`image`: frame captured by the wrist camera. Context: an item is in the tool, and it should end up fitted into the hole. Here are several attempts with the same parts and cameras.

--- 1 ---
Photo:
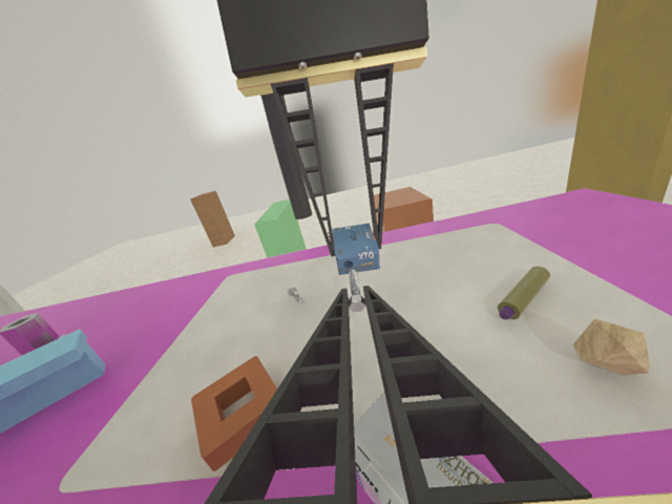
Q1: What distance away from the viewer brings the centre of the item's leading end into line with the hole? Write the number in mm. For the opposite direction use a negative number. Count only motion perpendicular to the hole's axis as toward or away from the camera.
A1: -2.4

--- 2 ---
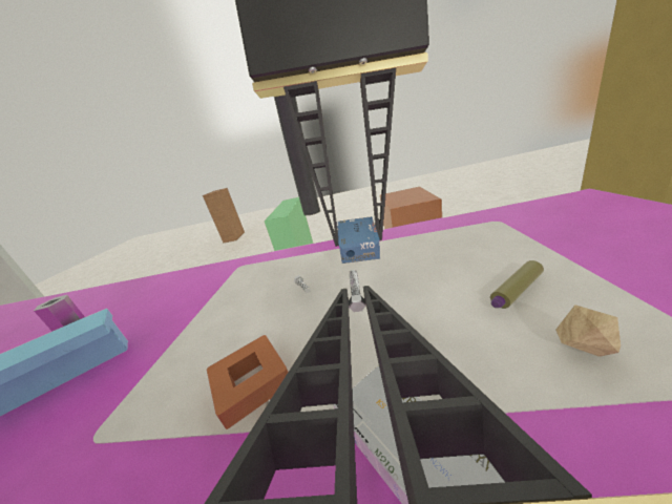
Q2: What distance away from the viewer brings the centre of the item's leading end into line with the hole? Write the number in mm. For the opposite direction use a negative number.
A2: 0.0

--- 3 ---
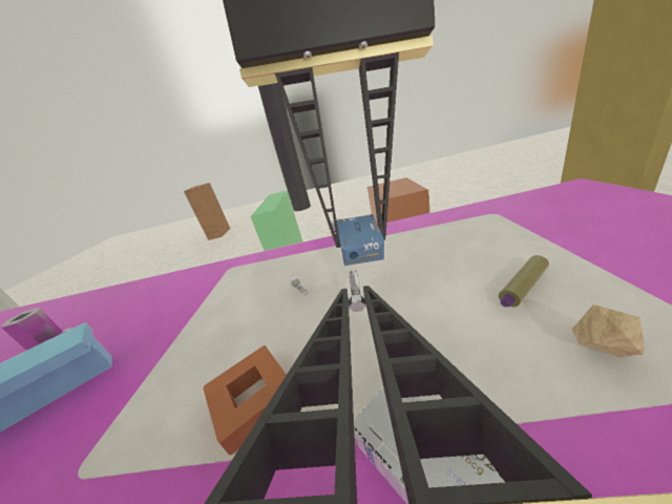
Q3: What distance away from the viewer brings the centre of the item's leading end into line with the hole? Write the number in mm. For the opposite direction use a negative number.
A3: -4.7

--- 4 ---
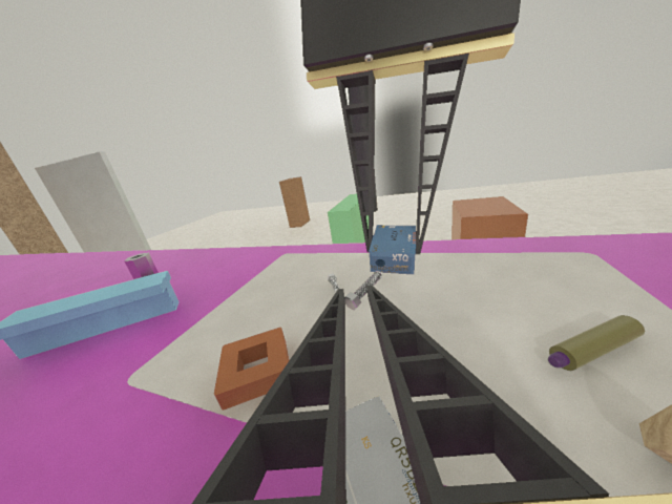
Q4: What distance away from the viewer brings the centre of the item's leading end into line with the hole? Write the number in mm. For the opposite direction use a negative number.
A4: -1.8

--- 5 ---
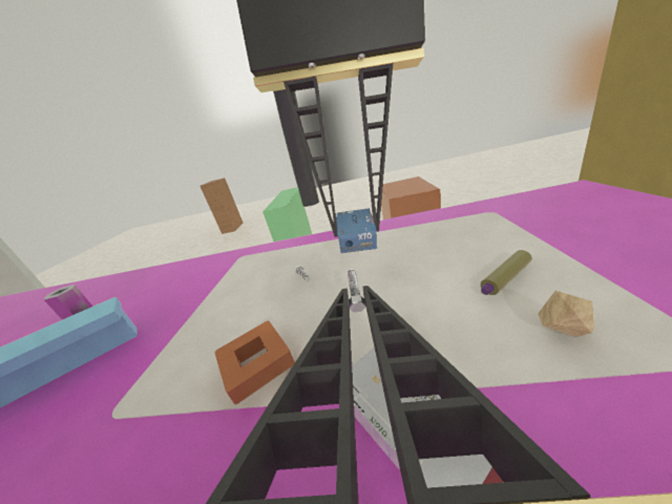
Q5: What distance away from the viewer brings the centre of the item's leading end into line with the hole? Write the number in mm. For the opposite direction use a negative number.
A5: 1.2

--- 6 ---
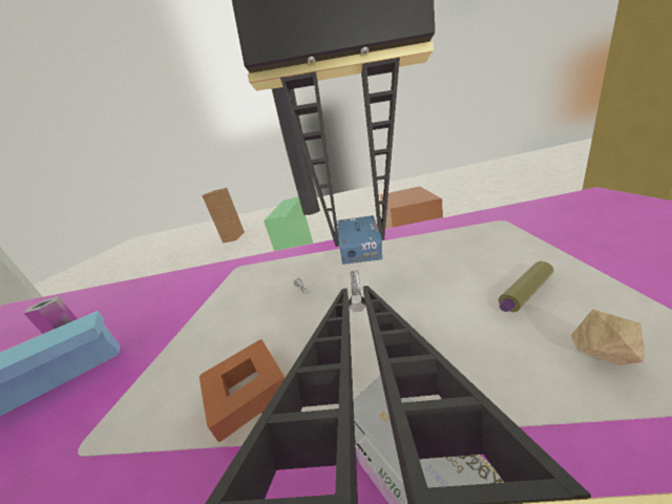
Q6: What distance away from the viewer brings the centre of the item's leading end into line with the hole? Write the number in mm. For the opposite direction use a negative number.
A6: -4.5

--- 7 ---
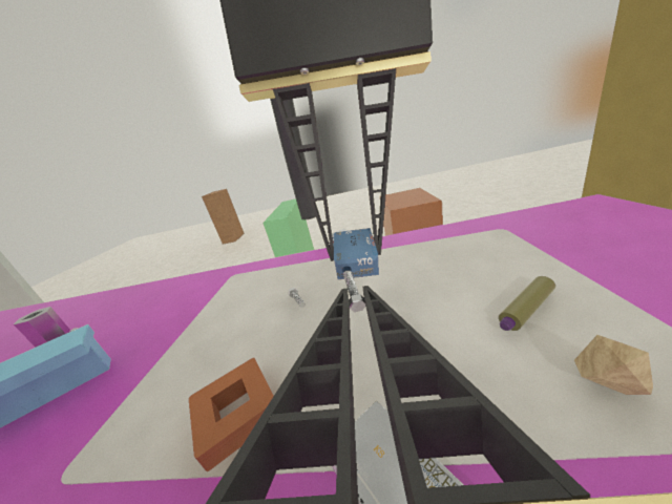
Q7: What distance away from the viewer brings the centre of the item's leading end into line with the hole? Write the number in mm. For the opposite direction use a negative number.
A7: 0.2

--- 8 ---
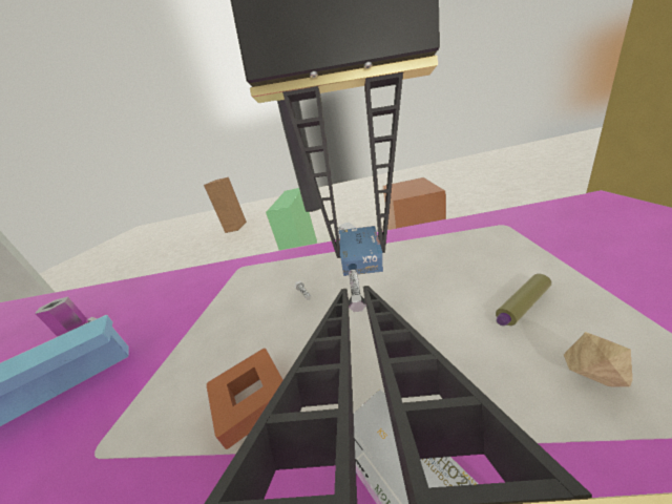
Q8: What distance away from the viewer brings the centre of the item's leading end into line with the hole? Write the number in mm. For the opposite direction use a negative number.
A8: 5.5
